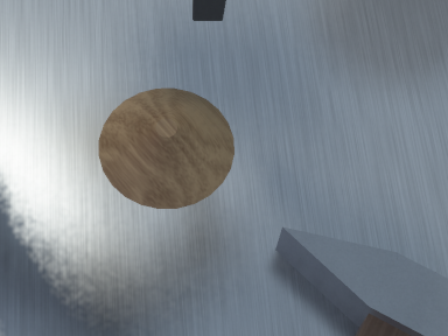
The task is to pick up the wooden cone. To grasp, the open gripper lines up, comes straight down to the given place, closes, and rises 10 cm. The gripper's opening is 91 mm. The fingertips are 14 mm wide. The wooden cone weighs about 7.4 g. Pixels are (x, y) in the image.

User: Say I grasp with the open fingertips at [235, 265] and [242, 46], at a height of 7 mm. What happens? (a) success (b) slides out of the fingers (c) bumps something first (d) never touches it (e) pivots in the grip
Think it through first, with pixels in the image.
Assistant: Way in: clear.
Between the pads: nothing. They close 4 mm short of it.
Answer: d
